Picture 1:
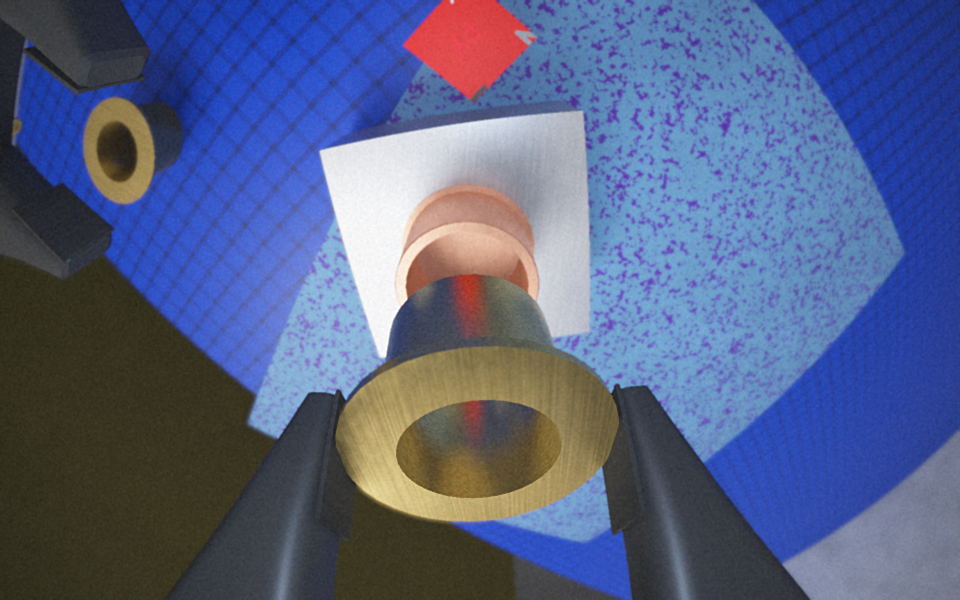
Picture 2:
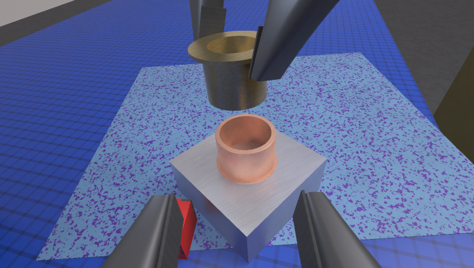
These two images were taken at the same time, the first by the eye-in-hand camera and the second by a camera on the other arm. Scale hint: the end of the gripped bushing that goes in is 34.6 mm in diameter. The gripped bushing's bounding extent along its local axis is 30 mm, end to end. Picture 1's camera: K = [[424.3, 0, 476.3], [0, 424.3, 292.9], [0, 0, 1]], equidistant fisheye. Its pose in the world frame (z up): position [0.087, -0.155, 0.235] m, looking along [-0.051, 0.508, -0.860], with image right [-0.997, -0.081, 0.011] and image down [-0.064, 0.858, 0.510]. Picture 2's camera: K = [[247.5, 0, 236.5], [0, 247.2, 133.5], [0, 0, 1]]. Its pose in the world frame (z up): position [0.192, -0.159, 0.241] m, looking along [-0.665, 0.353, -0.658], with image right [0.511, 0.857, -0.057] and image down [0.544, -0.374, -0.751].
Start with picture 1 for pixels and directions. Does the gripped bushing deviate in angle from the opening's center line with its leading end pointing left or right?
Left

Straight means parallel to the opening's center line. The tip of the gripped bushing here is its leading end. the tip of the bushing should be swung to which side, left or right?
right

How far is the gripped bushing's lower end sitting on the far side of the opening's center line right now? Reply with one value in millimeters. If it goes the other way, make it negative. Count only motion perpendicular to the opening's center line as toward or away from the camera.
-3.9

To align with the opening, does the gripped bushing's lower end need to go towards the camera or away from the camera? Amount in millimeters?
Away, 3.9 mm
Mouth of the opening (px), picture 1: (466, 289)
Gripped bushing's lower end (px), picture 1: (469, 344)
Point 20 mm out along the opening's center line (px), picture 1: (466, 331)
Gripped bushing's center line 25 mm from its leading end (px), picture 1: (477, 435)
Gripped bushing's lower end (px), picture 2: (237, 94)
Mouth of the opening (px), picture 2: (245, 131)
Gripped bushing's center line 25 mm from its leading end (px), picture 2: (233, 52)
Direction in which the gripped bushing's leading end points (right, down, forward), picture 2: [0.08, 0.79, 0.61]
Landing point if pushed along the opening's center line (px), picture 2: (239, 133)
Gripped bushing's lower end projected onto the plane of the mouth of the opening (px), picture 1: (469, 277)
